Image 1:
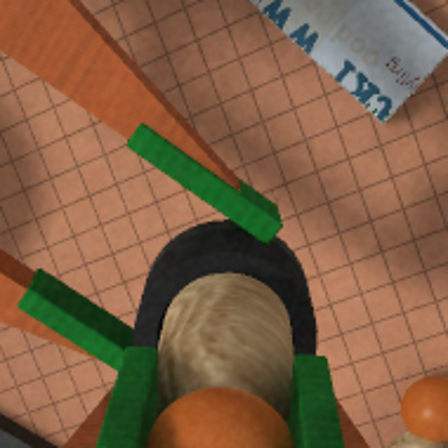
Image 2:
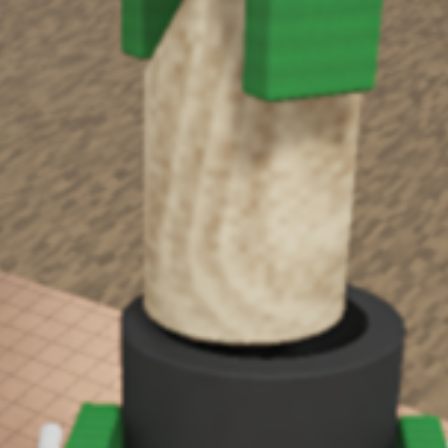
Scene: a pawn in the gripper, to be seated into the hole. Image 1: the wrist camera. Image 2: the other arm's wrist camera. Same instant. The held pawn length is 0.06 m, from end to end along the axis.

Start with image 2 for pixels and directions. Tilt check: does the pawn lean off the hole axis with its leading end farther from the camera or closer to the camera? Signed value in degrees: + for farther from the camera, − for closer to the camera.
0.3
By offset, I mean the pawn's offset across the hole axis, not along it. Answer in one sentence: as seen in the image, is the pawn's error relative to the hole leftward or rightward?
Its error is leftward.
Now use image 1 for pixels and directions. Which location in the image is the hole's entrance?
[224, 341]
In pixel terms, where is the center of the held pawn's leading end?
[226, 332]
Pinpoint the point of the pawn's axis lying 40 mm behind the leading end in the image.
[221, 432]
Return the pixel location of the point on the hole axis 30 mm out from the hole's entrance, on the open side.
[223, 410]
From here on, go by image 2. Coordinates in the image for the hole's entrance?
[261, 317]
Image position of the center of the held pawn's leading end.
[243, 307]
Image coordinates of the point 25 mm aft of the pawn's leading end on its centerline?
[251, 101]
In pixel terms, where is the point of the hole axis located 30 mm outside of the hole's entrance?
[269, 69]
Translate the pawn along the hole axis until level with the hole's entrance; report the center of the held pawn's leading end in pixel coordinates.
[242, 320]
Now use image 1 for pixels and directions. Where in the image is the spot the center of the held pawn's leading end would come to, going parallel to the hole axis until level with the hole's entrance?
[226, 329]
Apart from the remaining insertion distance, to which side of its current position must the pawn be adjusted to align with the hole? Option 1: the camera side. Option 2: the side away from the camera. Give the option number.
2
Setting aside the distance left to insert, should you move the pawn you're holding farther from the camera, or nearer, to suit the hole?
Farther
